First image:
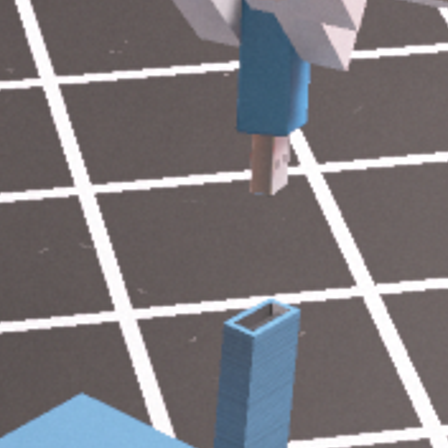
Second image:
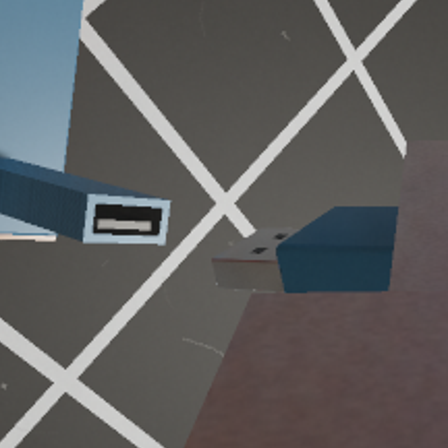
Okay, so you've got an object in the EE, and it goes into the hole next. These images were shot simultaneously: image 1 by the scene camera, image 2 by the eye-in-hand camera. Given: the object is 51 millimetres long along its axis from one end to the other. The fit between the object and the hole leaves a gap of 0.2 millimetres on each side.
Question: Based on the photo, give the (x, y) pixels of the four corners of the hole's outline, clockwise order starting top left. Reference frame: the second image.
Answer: (95, 203), (163, 207), (159, 236), (91, 234)
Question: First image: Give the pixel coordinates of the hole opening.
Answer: (262, 316)
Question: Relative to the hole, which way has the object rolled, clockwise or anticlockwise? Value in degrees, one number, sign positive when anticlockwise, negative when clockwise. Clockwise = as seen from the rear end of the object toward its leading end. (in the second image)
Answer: 21.9
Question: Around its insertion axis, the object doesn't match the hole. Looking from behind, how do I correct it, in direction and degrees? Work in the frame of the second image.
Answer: Clockwise by 21.9°
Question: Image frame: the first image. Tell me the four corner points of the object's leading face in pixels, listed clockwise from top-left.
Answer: (248, 194), (265, 182), (287, 184), (271, 196)
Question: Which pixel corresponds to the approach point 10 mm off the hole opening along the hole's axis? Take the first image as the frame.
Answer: (266, 272)
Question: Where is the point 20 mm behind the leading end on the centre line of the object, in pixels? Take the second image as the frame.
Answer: (364, 261)
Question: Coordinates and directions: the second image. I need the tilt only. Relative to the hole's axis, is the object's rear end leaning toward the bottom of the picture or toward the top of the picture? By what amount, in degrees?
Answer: Up, 12.1 degrees
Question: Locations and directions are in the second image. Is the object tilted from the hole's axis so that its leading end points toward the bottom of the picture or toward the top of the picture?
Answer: Down
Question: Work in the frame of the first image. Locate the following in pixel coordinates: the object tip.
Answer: (268, 189)
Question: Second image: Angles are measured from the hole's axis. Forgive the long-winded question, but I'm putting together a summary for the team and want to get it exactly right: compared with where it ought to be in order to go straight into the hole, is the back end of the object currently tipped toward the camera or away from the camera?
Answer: Away
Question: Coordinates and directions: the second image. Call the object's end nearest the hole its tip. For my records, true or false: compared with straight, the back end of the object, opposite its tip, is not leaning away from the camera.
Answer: False
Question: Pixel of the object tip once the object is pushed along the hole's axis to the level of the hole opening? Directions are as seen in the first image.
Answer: (256, 319)
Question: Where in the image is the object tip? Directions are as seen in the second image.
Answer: (239, 257)
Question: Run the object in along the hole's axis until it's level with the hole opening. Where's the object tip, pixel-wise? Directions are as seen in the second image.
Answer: (118, 220)
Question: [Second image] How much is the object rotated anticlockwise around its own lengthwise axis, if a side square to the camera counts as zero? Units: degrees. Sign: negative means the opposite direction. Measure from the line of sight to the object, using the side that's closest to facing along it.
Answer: 23.8
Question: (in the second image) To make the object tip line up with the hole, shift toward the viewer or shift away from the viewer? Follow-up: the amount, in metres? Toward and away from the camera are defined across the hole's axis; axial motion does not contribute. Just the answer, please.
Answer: Away, 0.0018 m
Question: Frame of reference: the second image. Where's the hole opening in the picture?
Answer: (128, 220)
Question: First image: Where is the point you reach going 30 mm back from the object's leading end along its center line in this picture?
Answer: (276, 35)
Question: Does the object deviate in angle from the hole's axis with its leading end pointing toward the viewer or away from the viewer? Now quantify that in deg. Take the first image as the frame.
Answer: Toward, 14.5 degrees
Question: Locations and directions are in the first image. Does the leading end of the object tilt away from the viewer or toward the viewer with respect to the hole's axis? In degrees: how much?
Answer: Toward, 14.5 degrees
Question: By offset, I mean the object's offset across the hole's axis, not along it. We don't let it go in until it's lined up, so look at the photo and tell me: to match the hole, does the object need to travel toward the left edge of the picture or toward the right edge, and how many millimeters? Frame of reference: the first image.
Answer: Toward the right edge, 1.0 mm
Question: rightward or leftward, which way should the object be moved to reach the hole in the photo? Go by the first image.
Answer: rightward
